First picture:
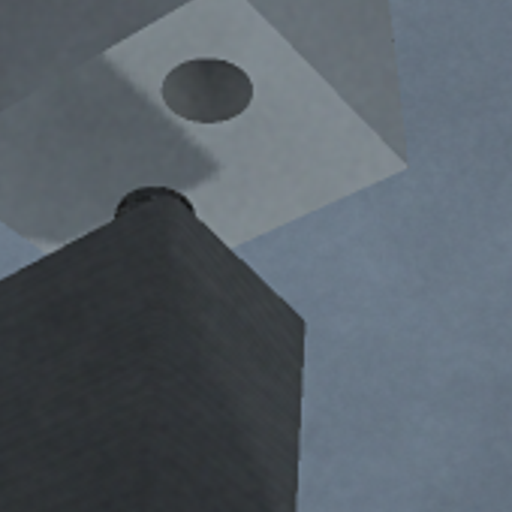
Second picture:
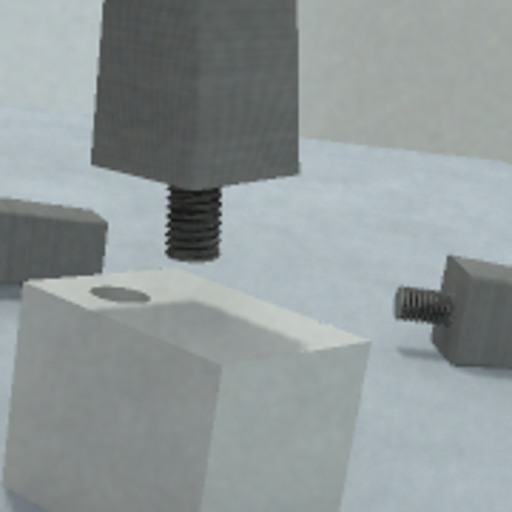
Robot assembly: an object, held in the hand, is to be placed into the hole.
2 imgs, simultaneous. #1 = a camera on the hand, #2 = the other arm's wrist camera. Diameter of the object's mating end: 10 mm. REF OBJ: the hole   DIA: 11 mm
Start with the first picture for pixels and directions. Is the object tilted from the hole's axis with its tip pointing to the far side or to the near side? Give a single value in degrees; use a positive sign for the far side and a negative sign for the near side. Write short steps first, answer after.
Tip at (155, 213)
30 mm back along its center line: (140, 415)
If it were straight, that would be at (145, 432)
The difference has a component of 15.3 px to the near side
At about 4.75 px/mm, that's 15.3 / 4.75 = 3.2 mm
Its back end leans asin(3.2 / 30) = 6° that way, so its tip points to the far side
Answer: 6
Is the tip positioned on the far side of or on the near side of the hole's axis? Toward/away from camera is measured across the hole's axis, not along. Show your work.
The first picture: tip at (155, 213), hole at (207, 91)
The second picture: tip at (192, 256), hole at (120, 294)
Let g be the gap along the axis, d the offset away from the first picture's camera, and s the offset to the right in the first picture
s ≈ -5.7 mm
In the first picture it looks 14.8 mm out along the axis: 0.71 g + 0.7 d + 0.02 s = 14.8
In the second picture it looks 11.6 mm across the axis (right is positive): 1.0 d - 0.08 s = 11.6
Solving: g = 10.0 mm, d = 11.1 mm
Answer: Far side
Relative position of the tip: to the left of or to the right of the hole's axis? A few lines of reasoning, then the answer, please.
Tip at (155, 213), hole at (207, 91)
Gap along the axis ≈ 9.9 mm
Pushed straight in, it lands at (158, 152)
Its miss has a component of 46.3 px left
Scale that way ≈ 8.13 px/mm
Offset = 46.3 / 8.13 = 5.7 mm
Answer: Left
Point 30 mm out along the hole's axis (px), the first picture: (203, 296)
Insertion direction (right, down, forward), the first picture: [0.01, -0.77, 0.63]
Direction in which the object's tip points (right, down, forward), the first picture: [0.02, -0.70, 0.71]
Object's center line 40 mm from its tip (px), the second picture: (200, 20)
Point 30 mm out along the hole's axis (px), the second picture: (141, 128)
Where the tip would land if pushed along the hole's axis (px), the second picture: (184, 310)
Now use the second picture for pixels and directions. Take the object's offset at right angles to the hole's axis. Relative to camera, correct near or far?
Far
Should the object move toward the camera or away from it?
away
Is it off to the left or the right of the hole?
right
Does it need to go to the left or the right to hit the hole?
left
